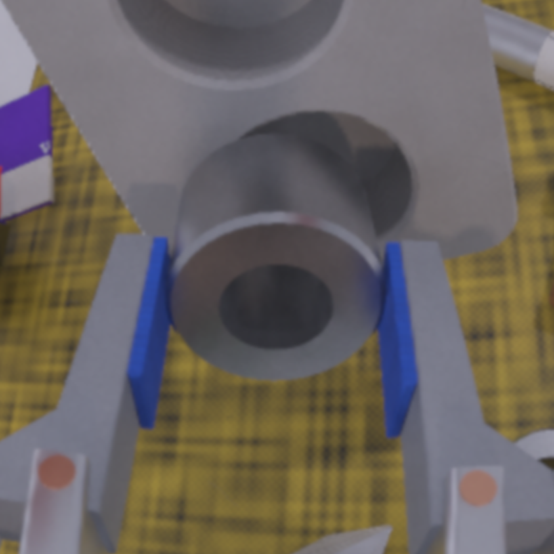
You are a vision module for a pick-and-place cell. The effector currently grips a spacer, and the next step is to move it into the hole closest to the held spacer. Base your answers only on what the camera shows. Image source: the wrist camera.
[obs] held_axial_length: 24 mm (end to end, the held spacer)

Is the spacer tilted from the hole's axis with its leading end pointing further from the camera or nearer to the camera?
Further
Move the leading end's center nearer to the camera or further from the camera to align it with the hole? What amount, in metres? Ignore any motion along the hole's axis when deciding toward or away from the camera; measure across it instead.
Nearer, 0.0010 m
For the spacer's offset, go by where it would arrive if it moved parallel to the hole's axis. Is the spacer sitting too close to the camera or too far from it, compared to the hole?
Too far
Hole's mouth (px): (316, 196)
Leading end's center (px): (273, 218)
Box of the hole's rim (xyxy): [219, 115, 412, 264]
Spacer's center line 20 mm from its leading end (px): (275, 290)
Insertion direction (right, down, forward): [0.11, -0.66, 0.74]
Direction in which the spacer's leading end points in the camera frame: [0.08, -0.56, 0.82]
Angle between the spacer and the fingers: 7.8°
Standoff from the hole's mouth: 0.0047 m
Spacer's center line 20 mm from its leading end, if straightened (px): (270, 301)
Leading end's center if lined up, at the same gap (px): (317, 213)
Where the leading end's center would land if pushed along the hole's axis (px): (274, 201)
